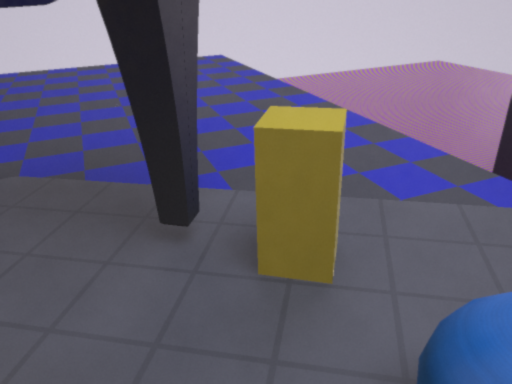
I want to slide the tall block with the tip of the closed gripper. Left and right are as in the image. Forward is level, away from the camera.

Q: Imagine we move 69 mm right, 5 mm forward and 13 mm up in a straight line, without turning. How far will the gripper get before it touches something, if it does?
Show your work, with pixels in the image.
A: Path of the gripper's tip: (180, 219) to (321, 188)
Height above the table: 10 mm to 23 mm
After 37 mm, a finger hits the tall block at (271, 106).
Answer: About 37 mm
